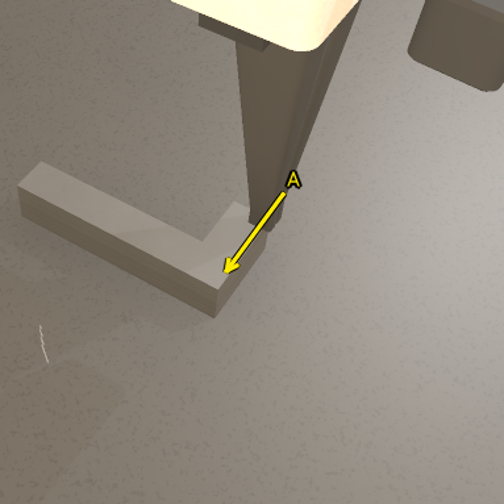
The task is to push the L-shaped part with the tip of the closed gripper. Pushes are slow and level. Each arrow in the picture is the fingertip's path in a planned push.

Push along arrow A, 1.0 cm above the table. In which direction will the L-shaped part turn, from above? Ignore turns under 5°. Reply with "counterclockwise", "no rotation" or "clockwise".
clockwise
